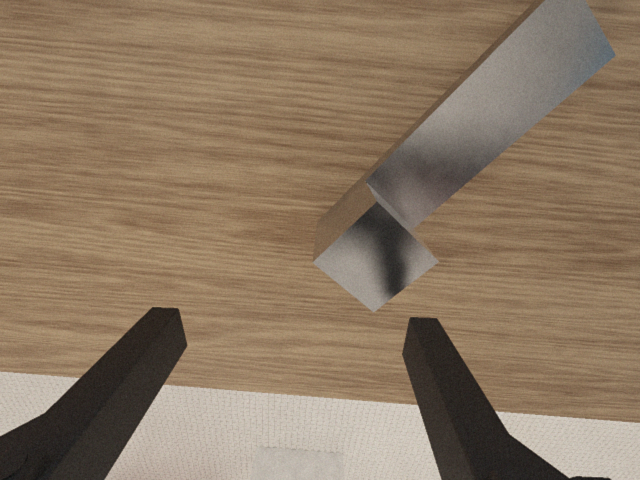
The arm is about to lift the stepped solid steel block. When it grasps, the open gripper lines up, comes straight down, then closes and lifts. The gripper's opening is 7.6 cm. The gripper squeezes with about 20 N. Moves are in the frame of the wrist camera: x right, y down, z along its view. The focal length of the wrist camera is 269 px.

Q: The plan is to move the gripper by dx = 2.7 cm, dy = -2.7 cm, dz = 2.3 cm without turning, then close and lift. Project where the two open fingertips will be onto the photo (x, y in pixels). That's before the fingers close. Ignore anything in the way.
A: [272, 248] and [451, 254]

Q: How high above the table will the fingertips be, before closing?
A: 2.6 cm

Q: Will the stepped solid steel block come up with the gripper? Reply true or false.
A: true

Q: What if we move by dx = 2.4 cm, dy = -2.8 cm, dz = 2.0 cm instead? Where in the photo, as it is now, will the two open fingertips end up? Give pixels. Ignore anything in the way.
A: [265, 245] and [447, 251]

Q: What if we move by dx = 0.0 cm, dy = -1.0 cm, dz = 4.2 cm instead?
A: [225, 280] and [378, 285]

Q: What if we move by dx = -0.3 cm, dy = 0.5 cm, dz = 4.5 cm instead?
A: [223, 309] and [371, 314]
